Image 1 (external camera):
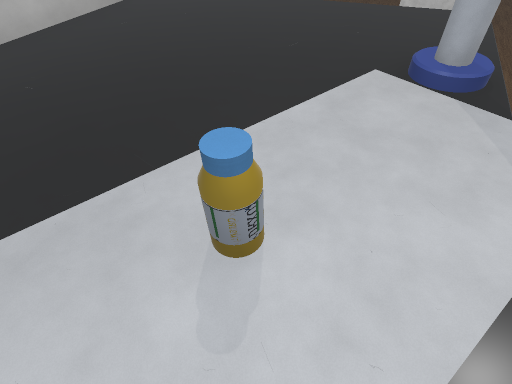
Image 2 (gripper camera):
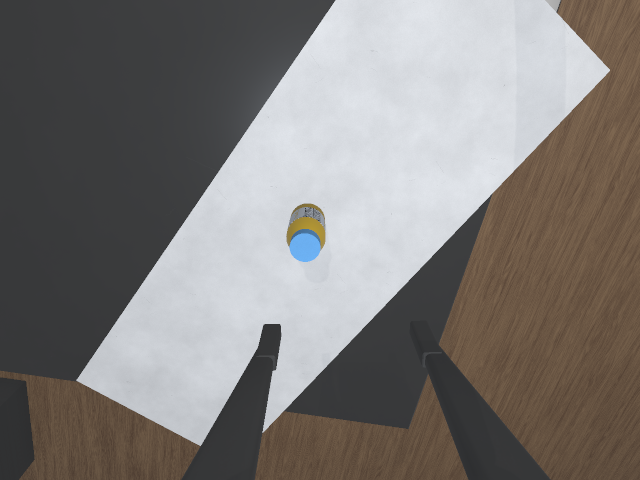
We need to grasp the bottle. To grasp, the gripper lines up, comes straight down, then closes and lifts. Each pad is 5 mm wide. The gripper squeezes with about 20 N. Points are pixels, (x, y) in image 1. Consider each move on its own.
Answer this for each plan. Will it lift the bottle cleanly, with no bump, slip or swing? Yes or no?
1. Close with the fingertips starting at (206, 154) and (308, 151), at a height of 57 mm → No
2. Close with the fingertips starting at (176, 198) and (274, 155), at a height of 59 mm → Yes
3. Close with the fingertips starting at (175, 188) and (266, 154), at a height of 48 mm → No
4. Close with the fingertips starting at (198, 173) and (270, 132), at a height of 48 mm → No
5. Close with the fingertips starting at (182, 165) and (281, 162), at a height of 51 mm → No
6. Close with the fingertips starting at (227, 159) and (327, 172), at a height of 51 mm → No
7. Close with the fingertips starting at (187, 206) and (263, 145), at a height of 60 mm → Yes
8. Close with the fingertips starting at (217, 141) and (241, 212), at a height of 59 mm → Yes
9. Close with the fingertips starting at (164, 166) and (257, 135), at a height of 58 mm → No
